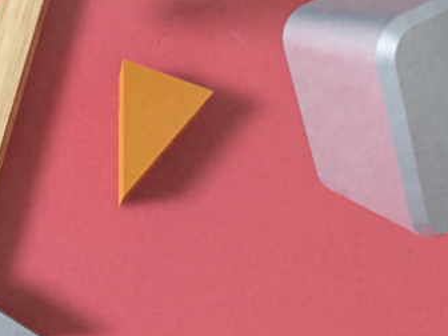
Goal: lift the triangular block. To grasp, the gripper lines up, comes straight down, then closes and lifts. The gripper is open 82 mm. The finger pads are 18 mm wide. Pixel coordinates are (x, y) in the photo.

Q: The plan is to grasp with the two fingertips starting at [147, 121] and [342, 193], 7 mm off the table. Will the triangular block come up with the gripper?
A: No.
